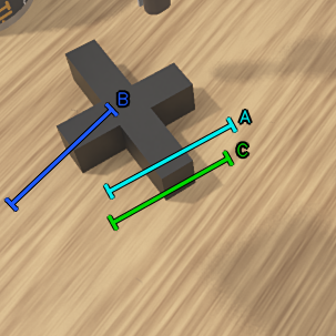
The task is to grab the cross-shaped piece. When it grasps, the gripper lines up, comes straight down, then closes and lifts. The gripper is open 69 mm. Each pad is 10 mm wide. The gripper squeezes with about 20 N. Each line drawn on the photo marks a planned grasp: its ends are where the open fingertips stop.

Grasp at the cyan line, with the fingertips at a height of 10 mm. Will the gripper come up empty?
No.
